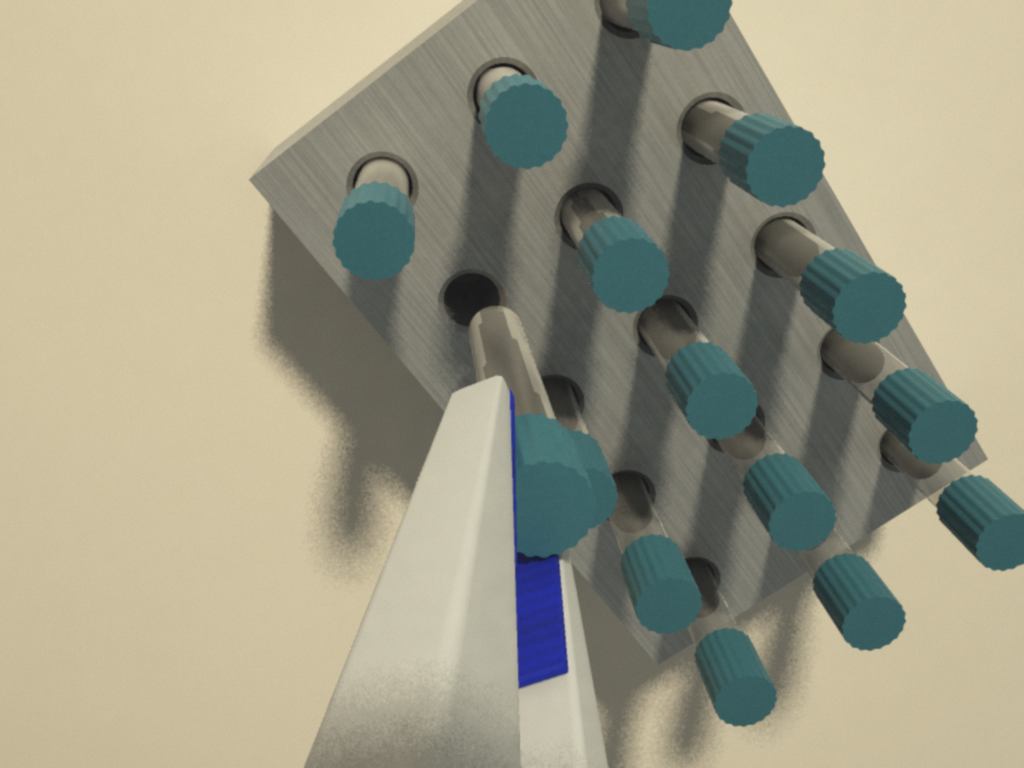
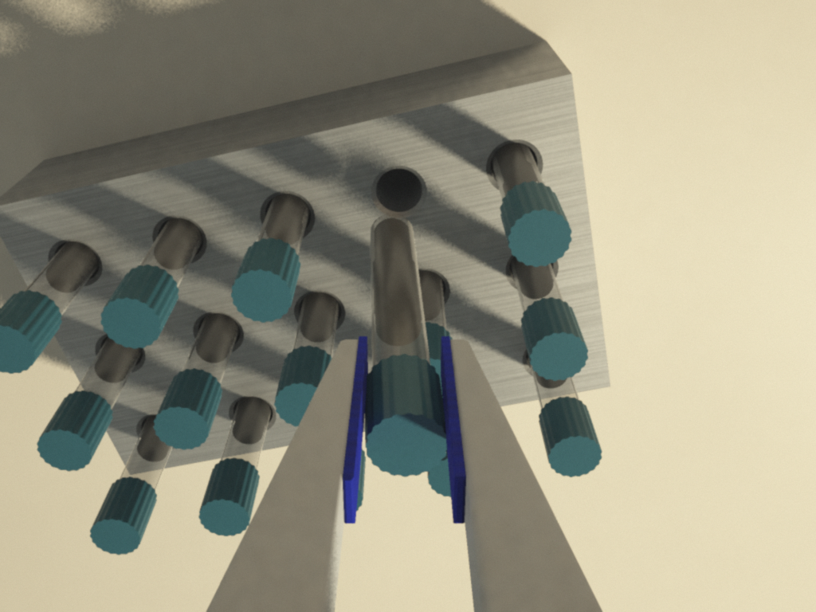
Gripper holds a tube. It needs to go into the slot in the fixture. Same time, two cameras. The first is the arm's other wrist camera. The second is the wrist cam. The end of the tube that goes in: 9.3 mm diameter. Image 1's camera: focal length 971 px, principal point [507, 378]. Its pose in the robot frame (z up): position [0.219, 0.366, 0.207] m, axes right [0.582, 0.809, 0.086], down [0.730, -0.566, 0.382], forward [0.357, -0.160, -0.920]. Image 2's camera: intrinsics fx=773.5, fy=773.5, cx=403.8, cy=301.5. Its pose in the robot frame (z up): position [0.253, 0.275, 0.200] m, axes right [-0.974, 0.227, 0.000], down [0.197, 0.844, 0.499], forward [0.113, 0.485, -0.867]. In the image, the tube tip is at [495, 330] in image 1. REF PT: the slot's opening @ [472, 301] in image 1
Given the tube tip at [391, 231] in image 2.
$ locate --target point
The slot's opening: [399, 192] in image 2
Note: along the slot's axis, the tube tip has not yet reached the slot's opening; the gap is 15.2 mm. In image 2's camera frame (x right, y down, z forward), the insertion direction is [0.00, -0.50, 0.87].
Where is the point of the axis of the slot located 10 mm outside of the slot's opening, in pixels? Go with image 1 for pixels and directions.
[474, 319]

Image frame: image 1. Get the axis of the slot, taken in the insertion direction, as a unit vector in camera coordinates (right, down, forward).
[-0.09, -0.38, 0.92]

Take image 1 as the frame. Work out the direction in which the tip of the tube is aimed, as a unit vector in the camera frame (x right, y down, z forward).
[-0.09, -0.33, 0.94]

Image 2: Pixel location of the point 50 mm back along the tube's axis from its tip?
[401, 370]

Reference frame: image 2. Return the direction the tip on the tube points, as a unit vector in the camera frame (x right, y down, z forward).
[-0.05, -0.52, 0.85]

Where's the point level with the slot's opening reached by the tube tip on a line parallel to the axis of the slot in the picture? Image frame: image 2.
[392, 203]

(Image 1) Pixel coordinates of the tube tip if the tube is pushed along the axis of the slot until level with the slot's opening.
[489, 302]

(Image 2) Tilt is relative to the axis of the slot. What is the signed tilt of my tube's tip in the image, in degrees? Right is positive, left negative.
-3°

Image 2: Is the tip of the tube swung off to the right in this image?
No.

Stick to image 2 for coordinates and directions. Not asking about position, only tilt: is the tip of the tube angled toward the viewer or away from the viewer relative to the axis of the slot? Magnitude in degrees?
toward, 1°

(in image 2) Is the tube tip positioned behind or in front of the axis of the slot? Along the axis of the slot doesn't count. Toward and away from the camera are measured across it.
behind

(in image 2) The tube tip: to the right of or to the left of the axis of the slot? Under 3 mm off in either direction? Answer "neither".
neither
